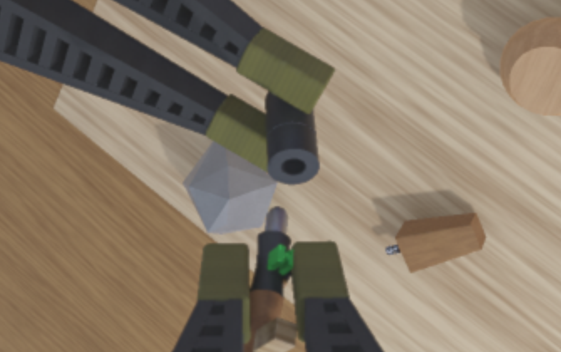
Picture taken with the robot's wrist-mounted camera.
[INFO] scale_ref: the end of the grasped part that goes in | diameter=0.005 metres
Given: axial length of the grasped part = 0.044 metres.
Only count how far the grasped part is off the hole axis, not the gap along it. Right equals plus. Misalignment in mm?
-4.0 mm

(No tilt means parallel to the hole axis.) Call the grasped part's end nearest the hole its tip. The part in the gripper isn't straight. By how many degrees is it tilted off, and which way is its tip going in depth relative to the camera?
6.1°, tip toward the camera

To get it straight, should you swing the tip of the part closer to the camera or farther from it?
farther

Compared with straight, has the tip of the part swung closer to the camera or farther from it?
closer

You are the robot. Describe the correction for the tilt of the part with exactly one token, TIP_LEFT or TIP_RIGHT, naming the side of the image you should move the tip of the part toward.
TIP_LEFT

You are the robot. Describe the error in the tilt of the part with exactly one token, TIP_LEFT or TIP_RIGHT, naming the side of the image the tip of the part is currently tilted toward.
TIP_RIGHT

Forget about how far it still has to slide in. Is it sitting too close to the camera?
No

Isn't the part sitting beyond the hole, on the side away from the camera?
Yes

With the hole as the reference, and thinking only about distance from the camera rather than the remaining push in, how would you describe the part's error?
Further from the camera than the target
